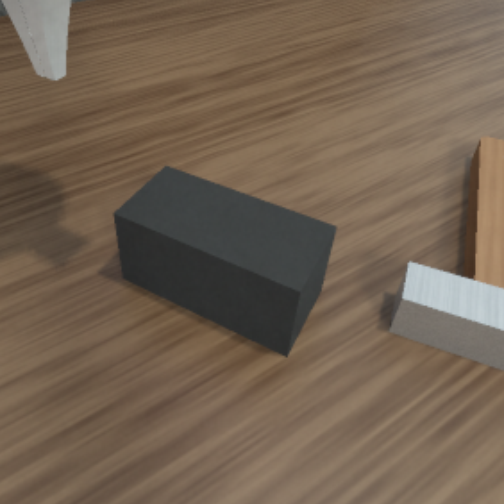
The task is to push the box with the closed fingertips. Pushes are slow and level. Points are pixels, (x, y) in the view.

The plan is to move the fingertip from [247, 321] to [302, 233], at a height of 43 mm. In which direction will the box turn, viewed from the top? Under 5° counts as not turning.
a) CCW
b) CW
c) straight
a
